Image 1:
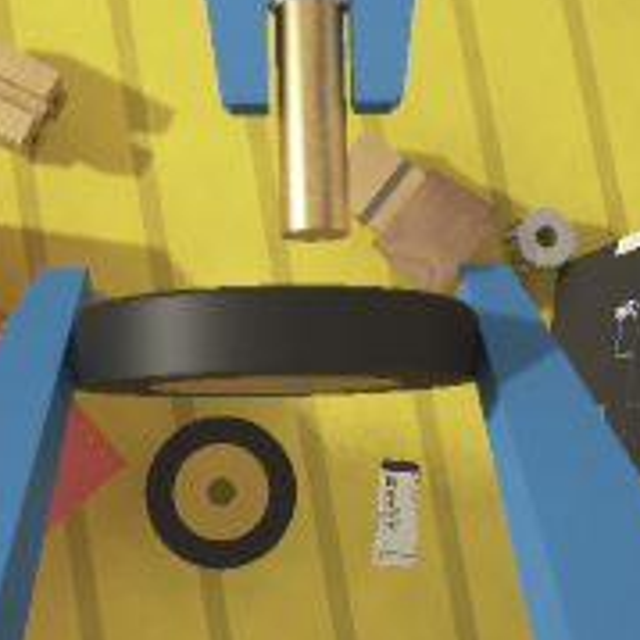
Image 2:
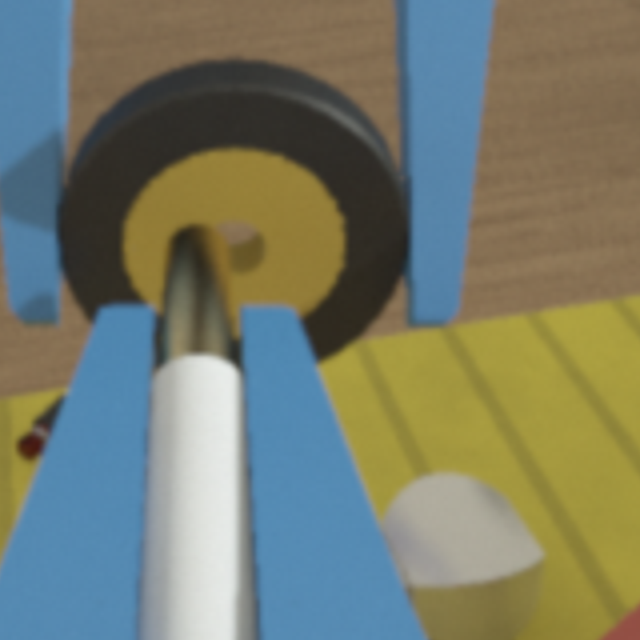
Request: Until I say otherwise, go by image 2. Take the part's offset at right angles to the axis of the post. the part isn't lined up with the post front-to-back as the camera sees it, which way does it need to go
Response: forward, toward the camera
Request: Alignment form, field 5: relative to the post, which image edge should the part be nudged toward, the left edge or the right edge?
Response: Left edge
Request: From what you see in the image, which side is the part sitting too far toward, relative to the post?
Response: The right
